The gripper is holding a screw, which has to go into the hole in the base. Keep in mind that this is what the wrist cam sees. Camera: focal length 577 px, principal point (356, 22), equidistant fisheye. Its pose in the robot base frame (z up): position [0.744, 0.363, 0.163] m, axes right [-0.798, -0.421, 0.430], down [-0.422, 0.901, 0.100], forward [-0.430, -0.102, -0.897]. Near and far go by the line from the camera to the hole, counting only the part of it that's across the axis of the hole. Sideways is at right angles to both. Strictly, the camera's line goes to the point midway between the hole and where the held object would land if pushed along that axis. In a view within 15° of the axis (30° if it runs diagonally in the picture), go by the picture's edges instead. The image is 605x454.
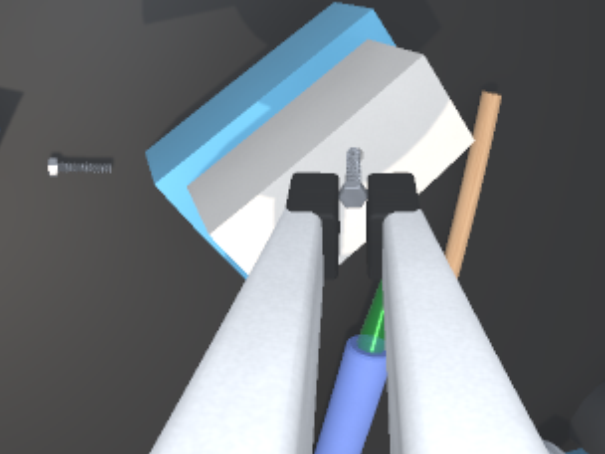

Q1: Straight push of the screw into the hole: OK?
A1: No. Tilt the screw's rear end 23 deg toward the top of the picture and 15 deg away from the viewer, pivoting on its tip. Move the screw 4 mm away from the viewer. Then push it straight in.
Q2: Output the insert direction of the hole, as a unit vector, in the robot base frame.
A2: [0.00, 0.00, -1.00]
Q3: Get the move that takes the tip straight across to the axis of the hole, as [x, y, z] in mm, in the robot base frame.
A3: [-3.9, 1.1, 0.0]
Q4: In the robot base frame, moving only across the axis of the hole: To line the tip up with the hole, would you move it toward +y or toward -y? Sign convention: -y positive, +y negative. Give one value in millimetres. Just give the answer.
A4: -1
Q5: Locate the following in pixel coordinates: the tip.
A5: (353, 153)
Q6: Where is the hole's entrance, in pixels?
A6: (355, 156)
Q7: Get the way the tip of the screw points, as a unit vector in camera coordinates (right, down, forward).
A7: [0.00, -0.25, 0.97]
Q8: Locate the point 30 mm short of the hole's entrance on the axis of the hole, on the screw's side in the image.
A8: (429, 206)
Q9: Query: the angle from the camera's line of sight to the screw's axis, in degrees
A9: 28
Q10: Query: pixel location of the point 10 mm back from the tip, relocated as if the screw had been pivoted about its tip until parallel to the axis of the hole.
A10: (375, 168)
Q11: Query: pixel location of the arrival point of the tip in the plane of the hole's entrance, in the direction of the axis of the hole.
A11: (343, 146)
